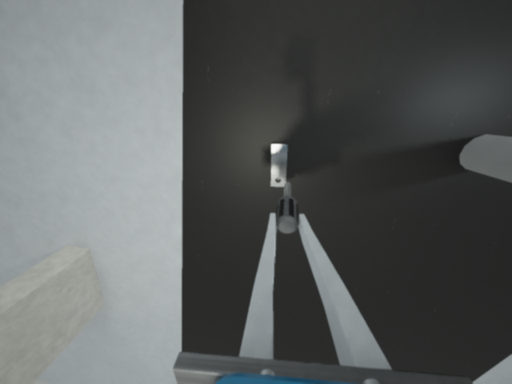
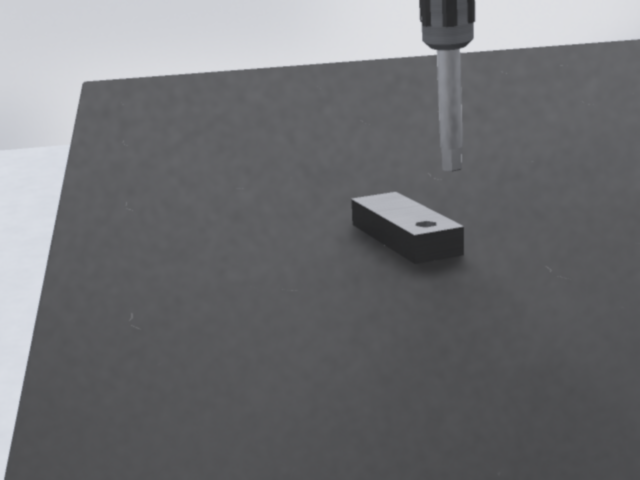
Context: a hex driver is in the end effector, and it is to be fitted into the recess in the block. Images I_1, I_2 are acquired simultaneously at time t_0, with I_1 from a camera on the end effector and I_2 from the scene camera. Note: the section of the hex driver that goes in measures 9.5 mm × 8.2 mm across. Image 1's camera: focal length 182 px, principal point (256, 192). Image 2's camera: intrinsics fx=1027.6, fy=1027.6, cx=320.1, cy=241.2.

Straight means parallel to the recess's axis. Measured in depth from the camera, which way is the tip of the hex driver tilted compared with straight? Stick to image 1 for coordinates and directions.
Toward the camera
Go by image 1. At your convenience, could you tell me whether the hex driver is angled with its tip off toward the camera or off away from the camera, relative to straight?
Toward
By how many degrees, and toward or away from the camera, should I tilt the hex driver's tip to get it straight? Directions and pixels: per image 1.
3.1 degrees, away from the camera.
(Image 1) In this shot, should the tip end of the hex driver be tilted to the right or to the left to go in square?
It should be tilted to the left.
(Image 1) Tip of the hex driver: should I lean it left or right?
Left.
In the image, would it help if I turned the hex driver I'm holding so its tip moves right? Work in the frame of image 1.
No
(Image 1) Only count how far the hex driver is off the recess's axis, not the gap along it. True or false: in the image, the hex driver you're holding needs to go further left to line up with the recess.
True
